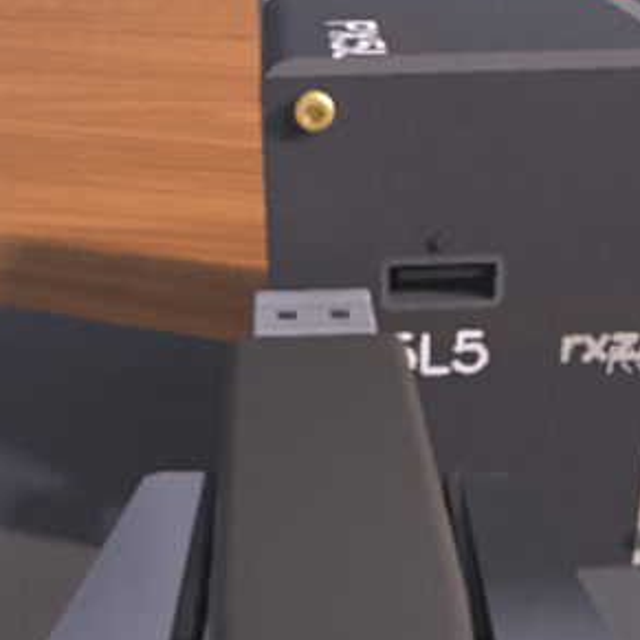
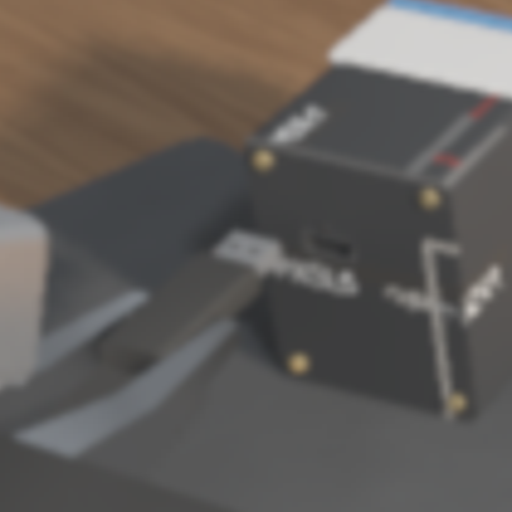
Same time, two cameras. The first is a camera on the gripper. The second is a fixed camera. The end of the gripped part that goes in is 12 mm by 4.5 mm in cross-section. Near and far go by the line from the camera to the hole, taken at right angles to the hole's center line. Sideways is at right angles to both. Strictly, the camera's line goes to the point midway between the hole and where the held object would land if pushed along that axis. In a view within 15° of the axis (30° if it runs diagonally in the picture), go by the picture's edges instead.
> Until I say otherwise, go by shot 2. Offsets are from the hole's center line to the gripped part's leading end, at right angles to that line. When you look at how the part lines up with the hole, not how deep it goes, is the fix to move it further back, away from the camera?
No

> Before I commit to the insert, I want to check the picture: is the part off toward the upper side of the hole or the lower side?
It's off toward the upper side in the picture.

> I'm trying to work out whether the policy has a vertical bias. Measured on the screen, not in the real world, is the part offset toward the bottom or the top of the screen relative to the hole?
Top
